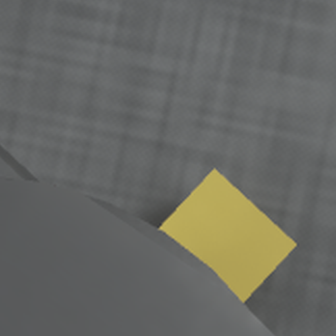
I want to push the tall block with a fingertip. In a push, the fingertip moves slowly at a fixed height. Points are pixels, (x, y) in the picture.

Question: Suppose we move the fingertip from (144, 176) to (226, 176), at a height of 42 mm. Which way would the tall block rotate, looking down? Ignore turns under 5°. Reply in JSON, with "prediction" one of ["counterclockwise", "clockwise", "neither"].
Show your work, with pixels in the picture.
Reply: In the picture, it goes mostly right.
The center of mass is at (213, 251).
The push's line passes above the center of mass.
Pushing right, above the center of mass, turns it clockwise.
Answer: {"prediction": "clockwise"}
